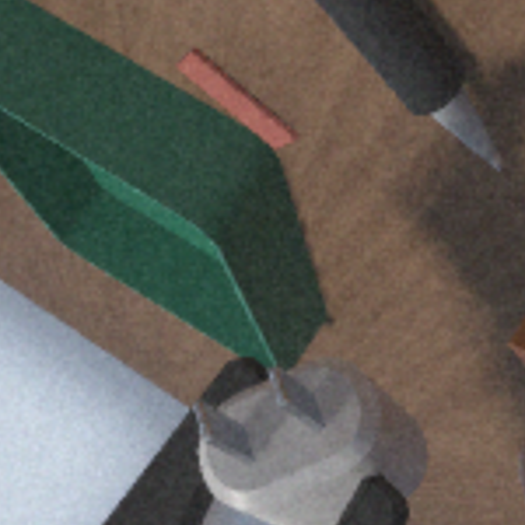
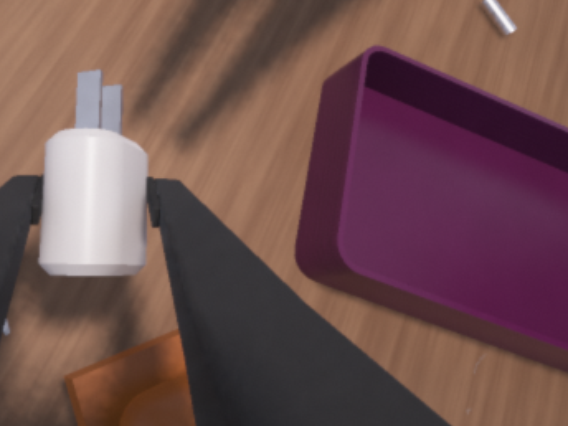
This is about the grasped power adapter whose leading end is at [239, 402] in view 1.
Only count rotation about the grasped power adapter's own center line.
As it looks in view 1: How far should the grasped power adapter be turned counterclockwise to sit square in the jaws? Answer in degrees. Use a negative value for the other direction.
+26

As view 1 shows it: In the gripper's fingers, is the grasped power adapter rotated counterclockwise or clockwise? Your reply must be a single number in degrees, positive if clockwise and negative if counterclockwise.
+26

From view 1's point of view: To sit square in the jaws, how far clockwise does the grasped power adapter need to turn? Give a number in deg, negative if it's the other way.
-26

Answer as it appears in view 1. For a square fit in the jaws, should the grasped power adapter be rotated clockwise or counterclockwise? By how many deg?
26 degrees counterclockwise
